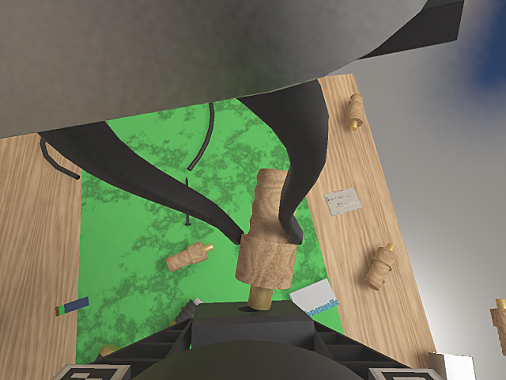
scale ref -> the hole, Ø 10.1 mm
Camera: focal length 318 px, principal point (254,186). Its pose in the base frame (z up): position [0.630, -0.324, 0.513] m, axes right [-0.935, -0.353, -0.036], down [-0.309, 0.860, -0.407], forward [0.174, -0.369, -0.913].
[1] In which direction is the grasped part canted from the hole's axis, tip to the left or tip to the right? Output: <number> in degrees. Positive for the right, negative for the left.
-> -9

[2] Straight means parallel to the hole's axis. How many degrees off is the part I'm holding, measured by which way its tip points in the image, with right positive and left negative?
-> -9°

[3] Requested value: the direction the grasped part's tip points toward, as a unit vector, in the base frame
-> [-0.17, 0.93, -0.33]

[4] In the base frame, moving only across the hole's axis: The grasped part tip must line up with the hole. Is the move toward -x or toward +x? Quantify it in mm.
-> +x, 4 mm

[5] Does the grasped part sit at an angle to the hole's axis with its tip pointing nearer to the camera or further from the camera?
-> further

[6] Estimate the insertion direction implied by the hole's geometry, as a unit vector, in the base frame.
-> [-0.33, 0.90, -0.28]

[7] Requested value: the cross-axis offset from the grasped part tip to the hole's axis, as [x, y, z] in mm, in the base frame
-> [3.7, 0.7, -2.2]
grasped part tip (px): (258,306)
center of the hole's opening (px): (250,309)
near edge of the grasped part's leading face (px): (259,310)
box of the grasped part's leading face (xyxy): [248, 302, 269, 310]
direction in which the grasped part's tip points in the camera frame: [-0.16, 0.99, -0.07]
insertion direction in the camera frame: [0.01, 0.99, -0.14]
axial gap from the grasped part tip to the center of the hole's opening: 1 mm
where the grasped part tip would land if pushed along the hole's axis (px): (258,310)
